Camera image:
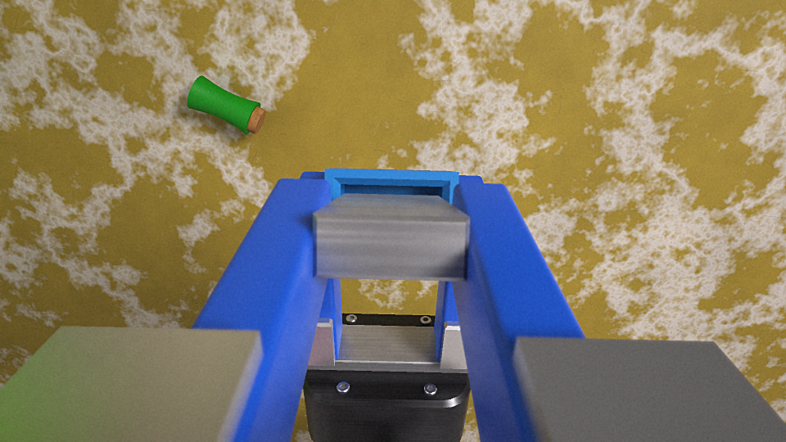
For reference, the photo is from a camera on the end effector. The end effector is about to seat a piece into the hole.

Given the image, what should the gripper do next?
It's lined up and straight, so push it straight in.
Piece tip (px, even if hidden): (391, 213)
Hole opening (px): (391, 211)
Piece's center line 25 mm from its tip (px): (390, 225)
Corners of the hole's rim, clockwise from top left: (340, 184), (443, 187), (441, 238), (339, 235)
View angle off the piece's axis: 6 deg
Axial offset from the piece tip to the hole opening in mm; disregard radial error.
Hard to tell when looking along the axis: about 4 to 18 mm. A side view would help.
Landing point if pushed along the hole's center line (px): (391, 211)
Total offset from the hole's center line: 0.1 mm
